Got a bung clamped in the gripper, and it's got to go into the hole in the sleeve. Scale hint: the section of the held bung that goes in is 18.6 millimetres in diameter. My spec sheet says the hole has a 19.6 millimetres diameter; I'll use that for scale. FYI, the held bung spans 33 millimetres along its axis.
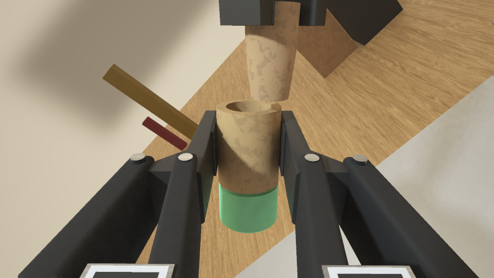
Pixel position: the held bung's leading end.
(269, 97)

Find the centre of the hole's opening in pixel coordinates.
(248, 106)

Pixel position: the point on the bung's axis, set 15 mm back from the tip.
(270, 57)

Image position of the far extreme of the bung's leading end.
(268, 93)

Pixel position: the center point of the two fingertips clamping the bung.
(273, 25)

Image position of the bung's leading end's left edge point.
(250, 97)

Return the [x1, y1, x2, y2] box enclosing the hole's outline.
[225, 101, 271, 112]

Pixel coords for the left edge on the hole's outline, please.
(225, 105)

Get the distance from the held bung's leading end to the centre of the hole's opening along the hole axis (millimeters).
6

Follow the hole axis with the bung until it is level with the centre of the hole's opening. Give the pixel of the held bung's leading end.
(269, 111)

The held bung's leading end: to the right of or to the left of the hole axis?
Right

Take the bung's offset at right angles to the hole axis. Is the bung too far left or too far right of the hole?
right

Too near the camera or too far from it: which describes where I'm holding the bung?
Too near the camera.

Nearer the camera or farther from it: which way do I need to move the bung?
Farther from it.

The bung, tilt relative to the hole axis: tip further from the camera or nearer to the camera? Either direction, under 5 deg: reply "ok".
ok

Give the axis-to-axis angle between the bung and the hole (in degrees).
0.0
